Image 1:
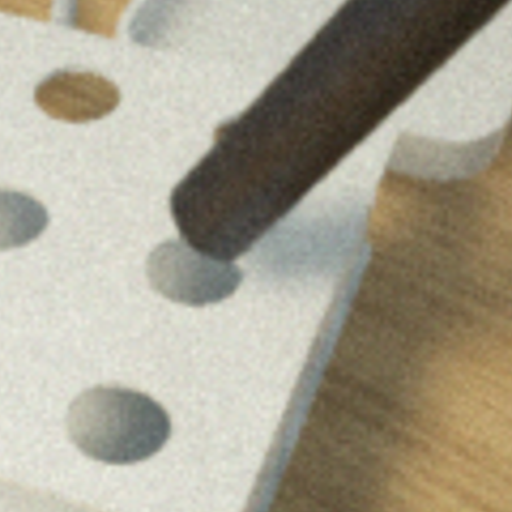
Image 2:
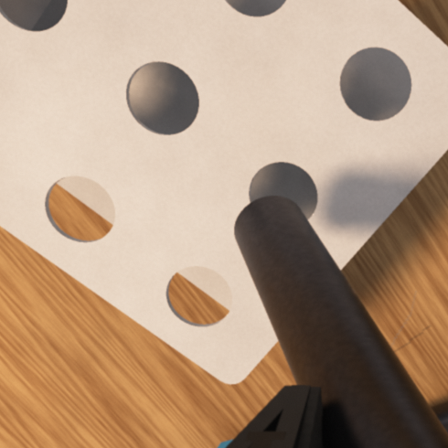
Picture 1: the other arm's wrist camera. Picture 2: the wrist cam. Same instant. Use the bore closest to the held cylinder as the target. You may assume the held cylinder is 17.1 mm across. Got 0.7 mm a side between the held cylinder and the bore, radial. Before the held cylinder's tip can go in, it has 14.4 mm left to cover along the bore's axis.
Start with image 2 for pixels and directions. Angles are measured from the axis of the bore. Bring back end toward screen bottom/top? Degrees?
Toward screen top, 15°
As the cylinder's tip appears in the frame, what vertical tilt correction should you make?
Tip tilted down
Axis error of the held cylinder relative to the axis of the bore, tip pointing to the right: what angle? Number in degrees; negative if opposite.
-26
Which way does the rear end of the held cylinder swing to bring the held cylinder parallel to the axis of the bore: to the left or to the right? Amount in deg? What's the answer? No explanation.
Left, 26°
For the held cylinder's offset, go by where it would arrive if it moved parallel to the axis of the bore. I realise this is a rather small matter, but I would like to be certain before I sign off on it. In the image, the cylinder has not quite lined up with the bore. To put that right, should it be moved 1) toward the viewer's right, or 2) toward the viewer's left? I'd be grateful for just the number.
1
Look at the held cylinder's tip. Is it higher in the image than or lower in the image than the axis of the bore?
Lower
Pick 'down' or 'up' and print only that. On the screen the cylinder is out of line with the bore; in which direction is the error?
down
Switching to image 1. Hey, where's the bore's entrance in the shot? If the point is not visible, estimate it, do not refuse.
(194, 269)
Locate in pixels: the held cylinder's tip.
(203, 226)
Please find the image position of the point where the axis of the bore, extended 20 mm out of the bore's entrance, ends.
(202, 186)
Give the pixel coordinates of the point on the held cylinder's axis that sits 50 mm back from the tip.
(399, 27)
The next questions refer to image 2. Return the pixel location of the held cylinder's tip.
(268, 223)
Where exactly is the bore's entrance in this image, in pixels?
(283, 195)
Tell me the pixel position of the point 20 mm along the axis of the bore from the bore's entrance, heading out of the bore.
(265, 214)
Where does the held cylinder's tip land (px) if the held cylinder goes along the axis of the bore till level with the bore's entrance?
(280, 209)
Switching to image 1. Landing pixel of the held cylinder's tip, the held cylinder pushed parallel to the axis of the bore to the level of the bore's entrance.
(197, 285)
